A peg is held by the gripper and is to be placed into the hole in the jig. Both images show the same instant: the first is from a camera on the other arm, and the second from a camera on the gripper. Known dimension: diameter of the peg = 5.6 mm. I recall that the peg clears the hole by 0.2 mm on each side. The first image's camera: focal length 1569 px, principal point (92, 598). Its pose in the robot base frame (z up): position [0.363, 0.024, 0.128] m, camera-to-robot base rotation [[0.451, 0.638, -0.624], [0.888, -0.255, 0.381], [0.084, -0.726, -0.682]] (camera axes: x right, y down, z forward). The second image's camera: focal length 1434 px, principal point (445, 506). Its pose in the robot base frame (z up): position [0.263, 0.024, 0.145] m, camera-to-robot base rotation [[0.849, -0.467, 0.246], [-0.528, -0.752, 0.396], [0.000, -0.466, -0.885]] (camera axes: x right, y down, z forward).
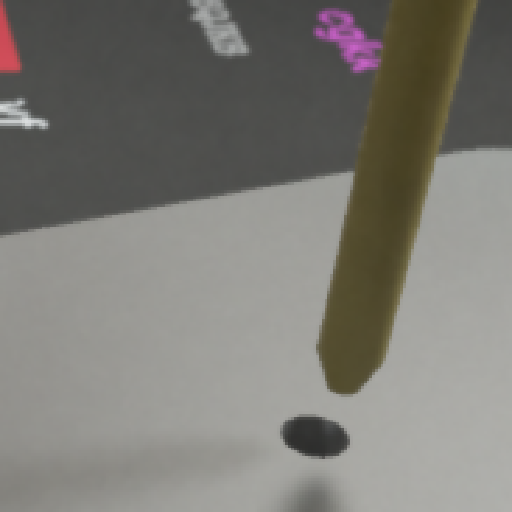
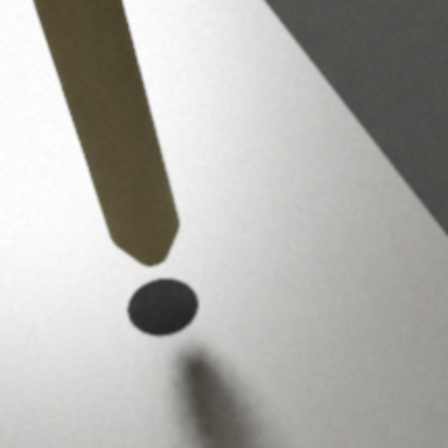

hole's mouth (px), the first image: (314, 436)
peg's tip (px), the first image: (342, 385)
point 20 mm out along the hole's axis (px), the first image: (362, 224)
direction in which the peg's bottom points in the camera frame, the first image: [-0.08, 0.73, 0.68]
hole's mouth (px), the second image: (162, 306)
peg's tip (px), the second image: (151, 253)
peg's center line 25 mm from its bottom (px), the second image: (80, 7)
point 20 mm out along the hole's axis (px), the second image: (112, 136)
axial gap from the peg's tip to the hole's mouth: 5.3 mm
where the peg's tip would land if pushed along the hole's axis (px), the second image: (163, 293)
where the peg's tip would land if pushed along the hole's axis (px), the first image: (330, 437)
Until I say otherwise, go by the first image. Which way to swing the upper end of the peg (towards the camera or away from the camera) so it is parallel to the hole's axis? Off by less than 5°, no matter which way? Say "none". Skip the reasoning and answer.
none
